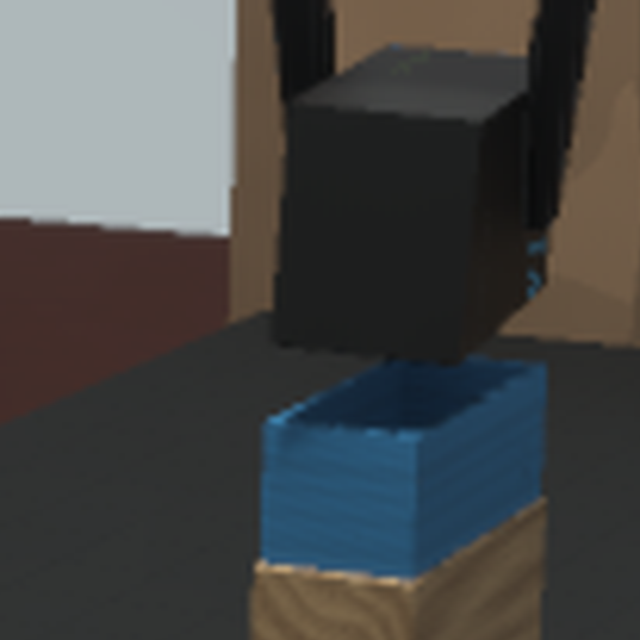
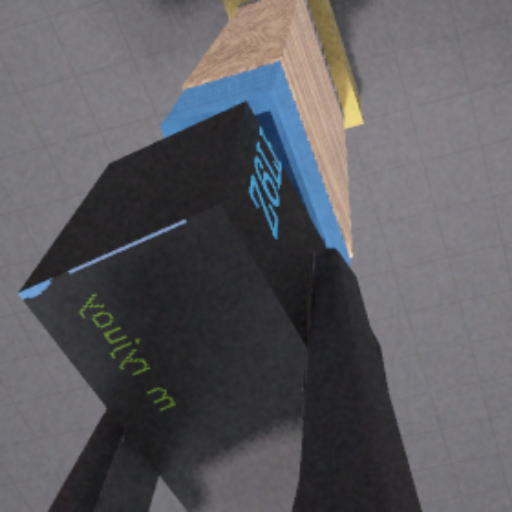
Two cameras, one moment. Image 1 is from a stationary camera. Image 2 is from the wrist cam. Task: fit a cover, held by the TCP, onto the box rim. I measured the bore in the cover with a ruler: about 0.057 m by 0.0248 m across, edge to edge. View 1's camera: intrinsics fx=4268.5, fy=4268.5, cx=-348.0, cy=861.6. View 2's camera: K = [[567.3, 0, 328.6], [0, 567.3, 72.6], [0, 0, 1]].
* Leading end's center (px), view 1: (411, 316)
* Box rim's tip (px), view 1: (409, 392)
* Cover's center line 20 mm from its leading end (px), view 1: (423, 182)
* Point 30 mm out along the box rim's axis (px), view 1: (417, 191)
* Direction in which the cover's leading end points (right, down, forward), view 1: [-0.03, 0.94, 0.34]
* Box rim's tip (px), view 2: (262, 226)
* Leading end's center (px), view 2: (254, 260)
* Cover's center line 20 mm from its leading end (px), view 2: (245, 337)
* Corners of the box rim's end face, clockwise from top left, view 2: (159, 126), (271, 93), (352, 314), (254, 339)
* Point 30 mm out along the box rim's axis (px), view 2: (241, 333)
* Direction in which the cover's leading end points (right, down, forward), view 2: [-0.05, -0.30, 0.95]
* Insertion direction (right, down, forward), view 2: [0.00, -0.32, 0.95]
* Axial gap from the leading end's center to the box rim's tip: 12 mm
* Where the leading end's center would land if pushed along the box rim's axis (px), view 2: (261, 225)
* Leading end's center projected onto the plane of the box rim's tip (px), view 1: (408, 392)
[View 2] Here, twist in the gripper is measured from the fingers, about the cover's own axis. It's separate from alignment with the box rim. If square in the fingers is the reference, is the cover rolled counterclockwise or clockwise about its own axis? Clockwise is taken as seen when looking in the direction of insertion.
Clockwise
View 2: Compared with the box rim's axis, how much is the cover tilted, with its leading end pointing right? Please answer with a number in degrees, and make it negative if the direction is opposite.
-3
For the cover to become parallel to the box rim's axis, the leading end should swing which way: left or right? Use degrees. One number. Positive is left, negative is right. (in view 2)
-3
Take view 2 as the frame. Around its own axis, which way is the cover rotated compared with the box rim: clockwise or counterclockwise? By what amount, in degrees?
7° counterclockwise
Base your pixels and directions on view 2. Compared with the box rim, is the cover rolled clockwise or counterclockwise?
Counterclockwise
